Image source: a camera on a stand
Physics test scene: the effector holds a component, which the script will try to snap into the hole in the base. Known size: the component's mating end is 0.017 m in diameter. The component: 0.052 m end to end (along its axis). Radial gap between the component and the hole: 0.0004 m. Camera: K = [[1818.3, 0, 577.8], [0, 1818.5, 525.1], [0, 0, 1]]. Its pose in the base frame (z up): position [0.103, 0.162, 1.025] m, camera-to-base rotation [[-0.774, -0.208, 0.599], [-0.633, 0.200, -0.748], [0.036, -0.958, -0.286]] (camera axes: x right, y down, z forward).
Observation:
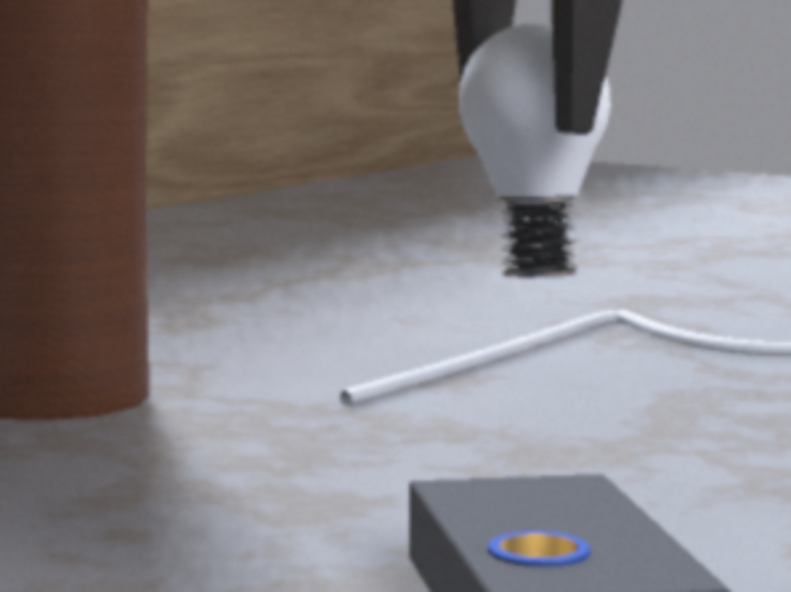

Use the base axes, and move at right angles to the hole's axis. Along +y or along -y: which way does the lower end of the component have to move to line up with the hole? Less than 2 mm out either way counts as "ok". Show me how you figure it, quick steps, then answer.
Move right ≈ 1.7 mm, along [-0.77, -0.64, 0.00]
Move to the far side ≈ -1.6 mm, along [0.64, -0.77, 0.00]
y: 1.7 × -0.64 + -1.6 × -0.77 = 0.1 mm
So: ok
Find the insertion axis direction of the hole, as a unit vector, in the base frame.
[0.00, 0.00, -1.00]
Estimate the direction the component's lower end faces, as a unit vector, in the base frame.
[-0.10, 0.03, -0.99]
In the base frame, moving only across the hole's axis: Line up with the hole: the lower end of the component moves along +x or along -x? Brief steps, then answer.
Move right ≈ 1.7 mm, along [-0.77, -0.64, 0.00]
Move to the far side ≈ -1.6 mm, along [0.64, -0.77, 0.00]
x: 1.7 × -0.77 + -1.6 × 0.64 = -2.3 mm
So: -x
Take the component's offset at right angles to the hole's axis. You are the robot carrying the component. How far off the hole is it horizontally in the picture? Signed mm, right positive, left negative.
-1.7 mm
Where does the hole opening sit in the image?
(539, 545)
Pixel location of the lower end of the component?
(539, 275)
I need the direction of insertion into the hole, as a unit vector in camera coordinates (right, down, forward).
[-0.04, 0.96, 0.29]
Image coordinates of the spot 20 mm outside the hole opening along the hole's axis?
(541, 459)
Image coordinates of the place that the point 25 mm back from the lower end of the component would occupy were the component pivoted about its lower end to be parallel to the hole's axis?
(543, 157)
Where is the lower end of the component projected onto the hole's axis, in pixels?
(547, 277)
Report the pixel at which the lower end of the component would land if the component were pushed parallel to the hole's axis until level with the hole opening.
(531, 543)
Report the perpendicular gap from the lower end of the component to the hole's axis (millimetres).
2.3
